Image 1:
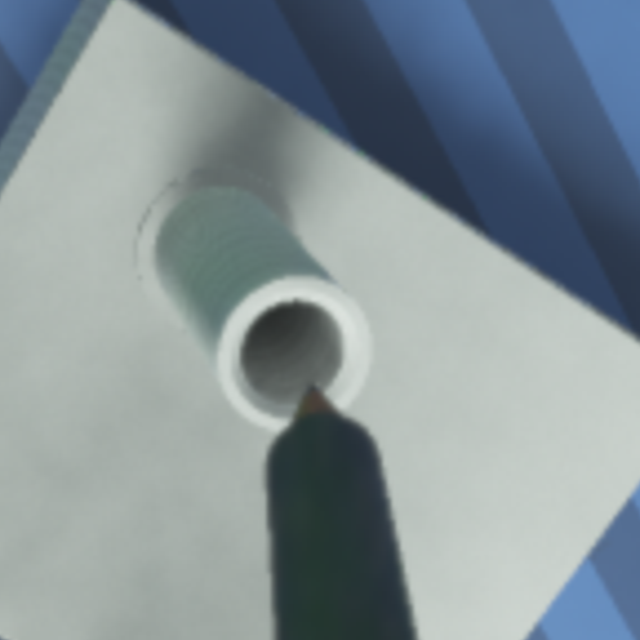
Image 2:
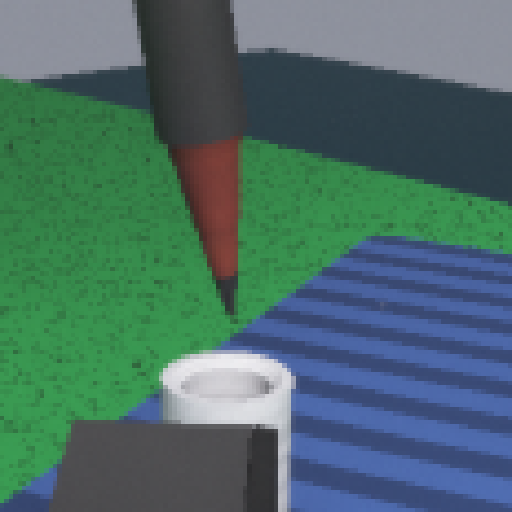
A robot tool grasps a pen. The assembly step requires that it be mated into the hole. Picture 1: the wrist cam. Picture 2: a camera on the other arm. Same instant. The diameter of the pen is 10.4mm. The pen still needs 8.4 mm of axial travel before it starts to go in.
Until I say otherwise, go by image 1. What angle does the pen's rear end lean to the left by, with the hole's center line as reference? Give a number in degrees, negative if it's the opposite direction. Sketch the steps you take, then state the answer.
Leading end at (312, 389)
50 mm back along its center line: (338, 584)
If it were straight, that would be at (455, 582)
The difference has a component of 115.1 px to the left
At about 12.68 px/mm, that's 115.1 / 12.68 = 9.1 mm
Its rear end leans asin(9.1 / 50) = 10° that way, so its leading end points to the right
So: 10
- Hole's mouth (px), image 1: (295, 355)
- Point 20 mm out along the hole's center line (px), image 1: (340, 416)
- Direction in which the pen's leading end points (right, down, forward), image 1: [0.03, -0.48, 0.88]
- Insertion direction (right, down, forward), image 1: [-0.15, -0.48, 0.87]
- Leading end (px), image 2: (231, 315)
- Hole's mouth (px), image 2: (227, 377)
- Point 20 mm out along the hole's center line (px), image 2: (229, 220)
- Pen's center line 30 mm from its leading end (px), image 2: (193, 73)
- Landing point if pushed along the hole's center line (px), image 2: (230, 379)
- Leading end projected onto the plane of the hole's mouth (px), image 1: (294, 364)
